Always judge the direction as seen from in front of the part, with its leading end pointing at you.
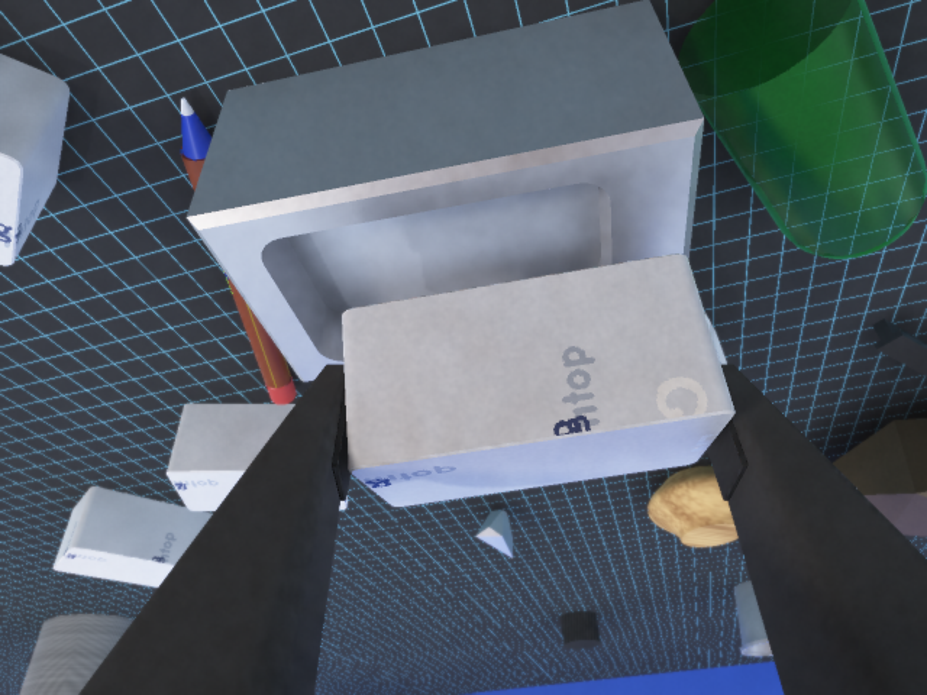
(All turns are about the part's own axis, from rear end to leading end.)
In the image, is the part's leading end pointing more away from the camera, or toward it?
Away
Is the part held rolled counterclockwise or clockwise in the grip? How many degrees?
7° clockwise
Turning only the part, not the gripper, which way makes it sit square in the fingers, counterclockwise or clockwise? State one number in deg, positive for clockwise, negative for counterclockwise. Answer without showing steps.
-7
